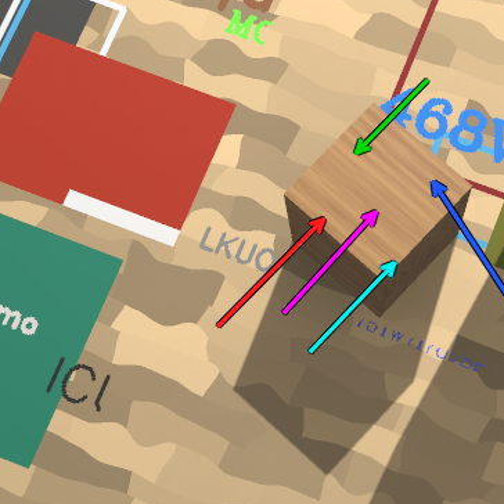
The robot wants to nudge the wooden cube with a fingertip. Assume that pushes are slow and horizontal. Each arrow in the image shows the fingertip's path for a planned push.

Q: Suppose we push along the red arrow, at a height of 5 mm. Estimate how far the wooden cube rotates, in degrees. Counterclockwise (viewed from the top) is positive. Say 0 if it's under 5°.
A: -24
